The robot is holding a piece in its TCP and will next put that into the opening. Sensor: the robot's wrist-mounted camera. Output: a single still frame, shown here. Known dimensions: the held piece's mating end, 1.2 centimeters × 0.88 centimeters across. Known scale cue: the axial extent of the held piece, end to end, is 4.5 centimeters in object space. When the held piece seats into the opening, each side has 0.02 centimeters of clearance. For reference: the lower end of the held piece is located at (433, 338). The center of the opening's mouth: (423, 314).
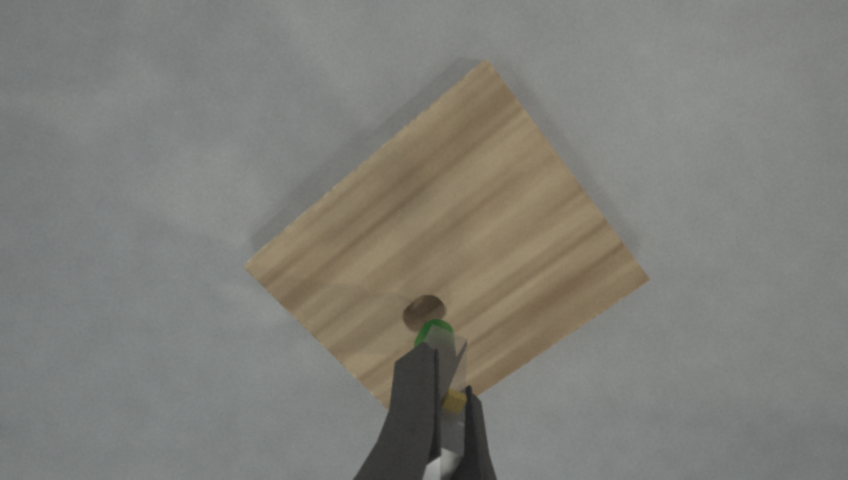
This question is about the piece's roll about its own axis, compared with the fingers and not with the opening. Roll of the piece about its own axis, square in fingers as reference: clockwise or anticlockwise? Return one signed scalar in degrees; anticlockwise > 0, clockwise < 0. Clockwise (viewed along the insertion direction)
24.8
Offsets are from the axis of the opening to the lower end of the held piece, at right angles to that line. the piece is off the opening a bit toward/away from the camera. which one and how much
away, 3.1 mm
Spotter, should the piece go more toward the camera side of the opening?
Yes
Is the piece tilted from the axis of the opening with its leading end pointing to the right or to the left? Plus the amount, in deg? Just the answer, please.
0.4° left
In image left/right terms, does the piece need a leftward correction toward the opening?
Yes
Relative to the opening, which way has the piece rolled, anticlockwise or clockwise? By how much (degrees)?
24.8° anticlockwise
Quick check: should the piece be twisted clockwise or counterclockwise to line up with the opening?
clockwise
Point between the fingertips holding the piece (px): (438, 378)
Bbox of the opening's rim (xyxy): [402, 295, 445, 332]
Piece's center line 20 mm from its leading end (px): (435, 384)
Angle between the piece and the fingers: 1.1°
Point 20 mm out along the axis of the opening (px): (423, 354)
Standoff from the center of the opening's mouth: 7.3 mm
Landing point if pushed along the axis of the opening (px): (433, 324)
